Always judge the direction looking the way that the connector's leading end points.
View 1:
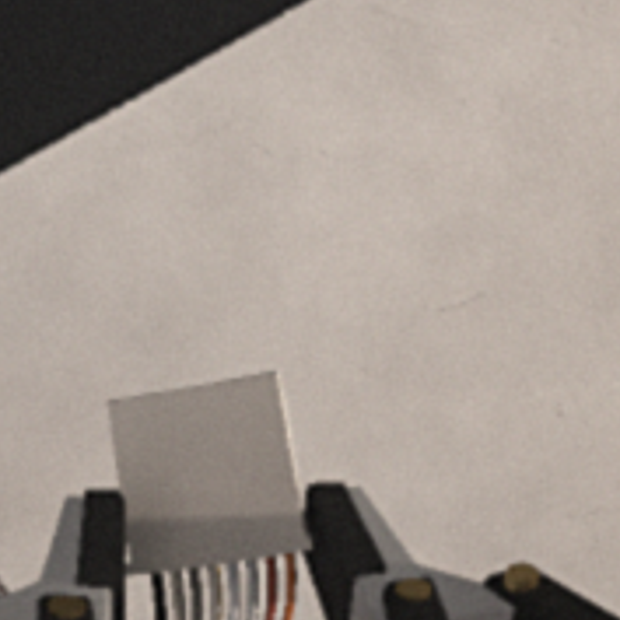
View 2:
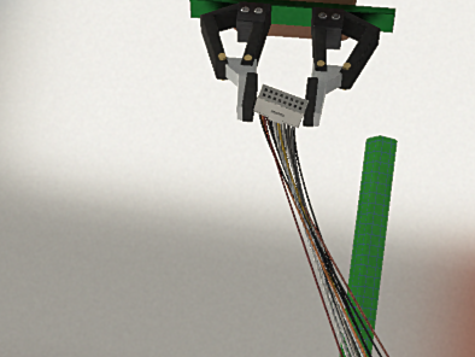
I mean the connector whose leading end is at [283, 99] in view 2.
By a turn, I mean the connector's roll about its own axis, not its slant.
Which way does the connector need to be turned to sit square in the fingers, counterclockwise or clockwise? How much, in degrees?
Clockwise, 14 degrees

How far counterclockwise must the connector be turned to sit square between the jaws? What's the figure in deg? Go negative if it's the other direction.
-14
